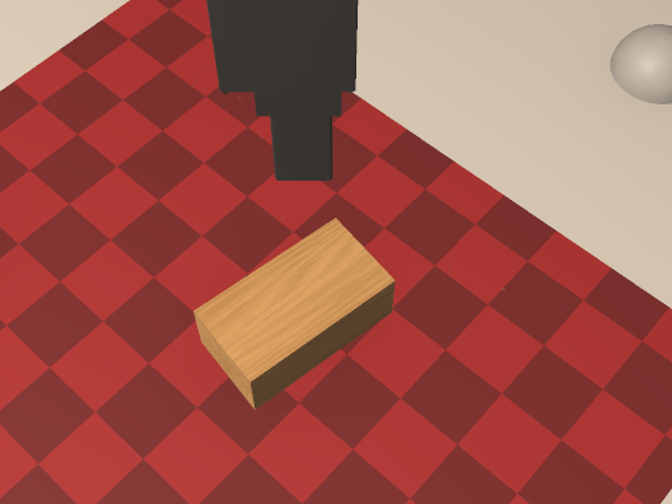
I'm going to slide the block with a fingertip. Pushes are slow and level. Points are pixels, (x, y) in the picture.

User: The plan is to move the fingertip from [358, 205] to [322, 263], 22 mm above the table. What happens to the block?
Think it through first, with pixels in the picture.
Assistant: In the picture, it goes mostly down.
The center of mass is at [296, 311]. Projected to the push's height, it's at [295, 304].
The push's line passes through the center of mass.
Pushing down, through the center of mass, slides it with almost no turn.
Answer: It slides along with almost no turn.
